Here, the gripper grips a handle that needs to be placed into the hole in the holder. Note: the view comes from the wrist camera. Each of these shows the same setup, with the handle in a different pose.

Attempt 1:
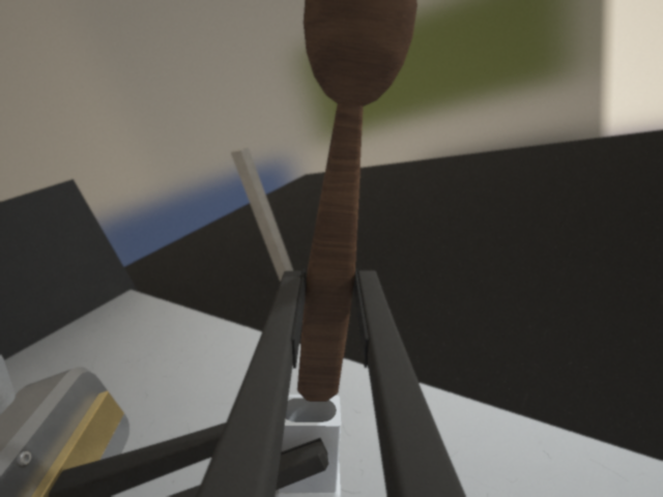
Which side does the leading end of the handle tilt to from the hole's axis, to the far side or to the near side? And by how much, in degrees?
0 degrees
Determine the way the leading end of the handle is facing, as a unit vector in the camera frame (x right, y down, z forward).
[-0.10, 0.92, 0.38]

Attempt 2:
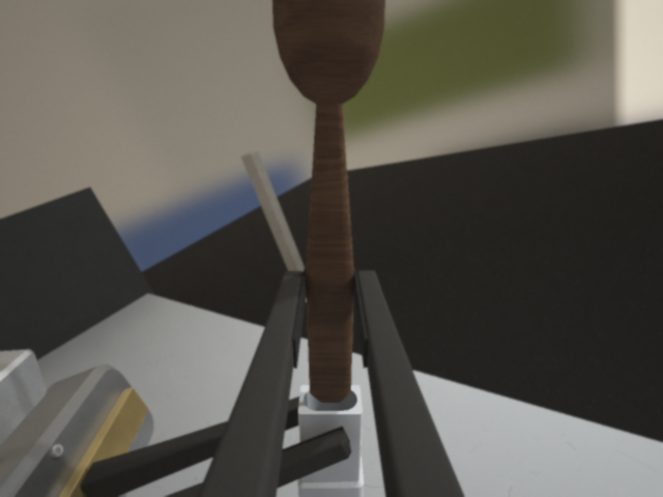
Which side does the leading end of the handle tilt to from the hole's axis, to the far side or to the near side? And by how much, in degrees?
0 degrees
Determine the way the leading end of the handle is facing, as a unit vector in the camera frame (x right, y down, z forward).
[0.00, 0.93, 0.37]

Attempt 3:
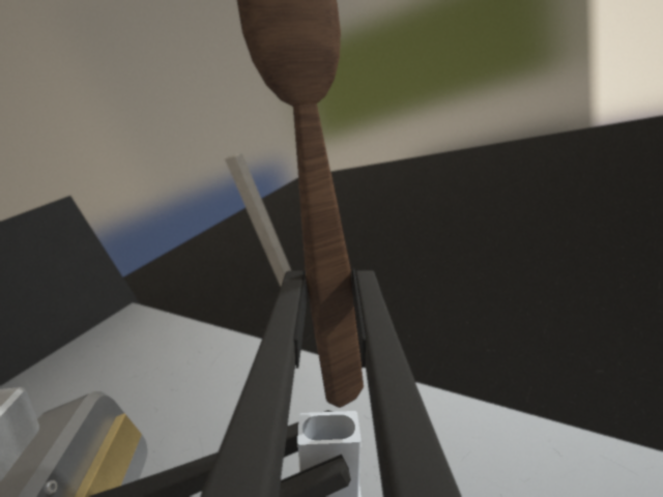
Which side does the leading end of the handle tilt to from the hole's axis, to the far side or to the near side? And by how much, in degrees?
1 degree to the near side
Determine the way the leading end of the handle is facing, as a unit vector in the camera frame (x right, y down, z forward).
[0.12, 0.93, 0.35]

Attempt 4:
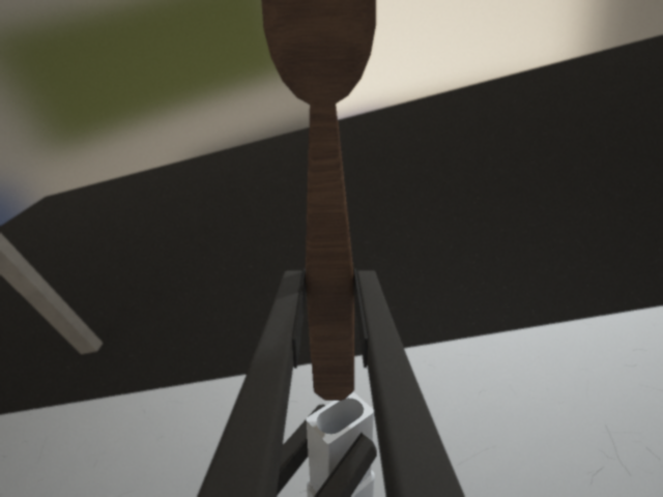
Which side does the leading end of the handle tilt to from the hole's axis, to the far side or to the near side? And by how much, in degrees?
1 degree to the far side
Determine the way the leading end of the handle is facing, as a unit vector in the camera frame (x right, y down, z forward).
[0.03, 0.92, 0.39]

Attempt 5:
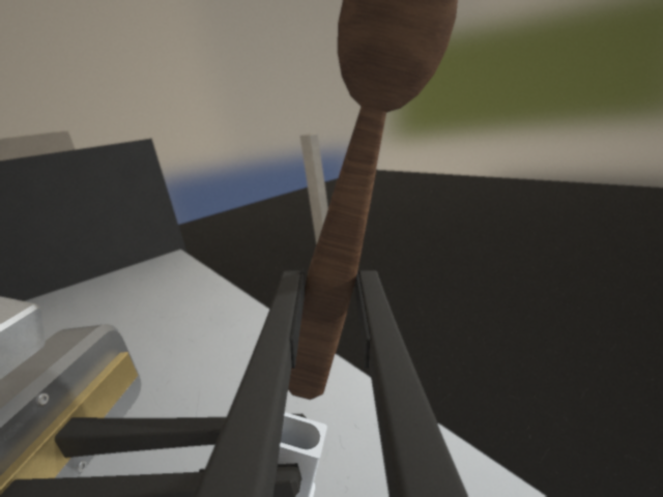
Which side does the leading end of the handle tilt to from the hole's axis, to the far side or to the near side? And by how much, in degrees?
1 degree to the near side
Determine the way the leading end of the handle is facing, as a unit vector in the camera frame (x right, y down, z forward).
[-0.22, 0.90, 0.39]

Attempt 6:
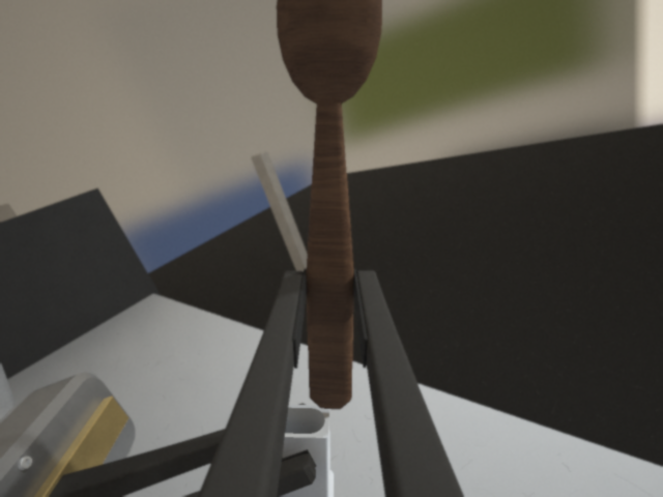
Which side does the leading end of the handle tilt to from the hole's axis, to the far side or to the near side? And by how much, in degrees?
4 degrees to the near side
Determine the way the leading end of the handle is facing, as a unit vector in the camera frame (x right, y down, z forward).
[0.00, 0.95, 0.31]

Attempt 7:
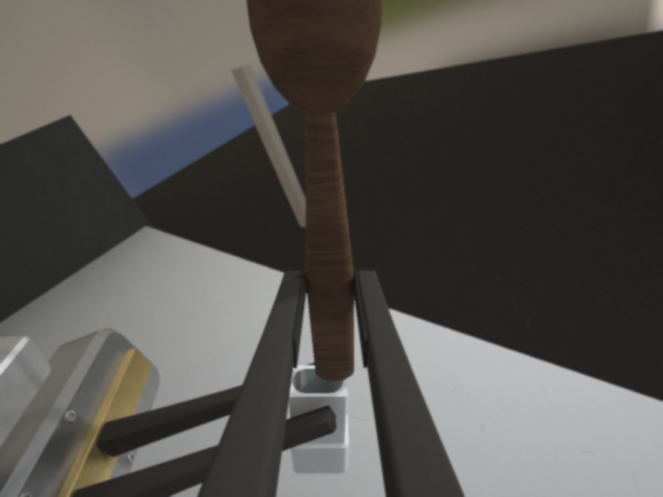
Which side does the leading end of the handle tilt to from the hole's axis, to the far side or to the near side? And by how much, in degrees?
0 degrees
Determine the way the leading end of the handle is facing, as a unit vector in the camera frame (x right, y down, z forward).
[0.04, 0.82, 0.57]

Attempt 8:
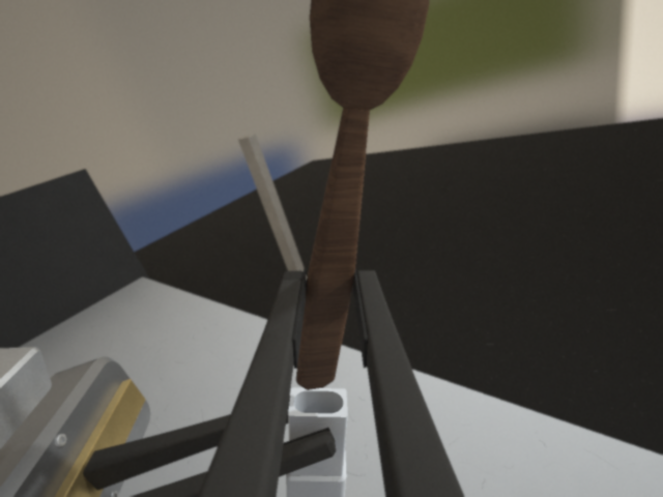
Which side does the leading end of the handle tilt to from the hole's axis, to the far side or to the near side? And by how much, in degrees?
5 degrees to the far side
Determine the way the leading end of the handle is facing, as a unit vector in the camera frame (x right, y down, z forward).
[-0.13, 0.86, 0.49]
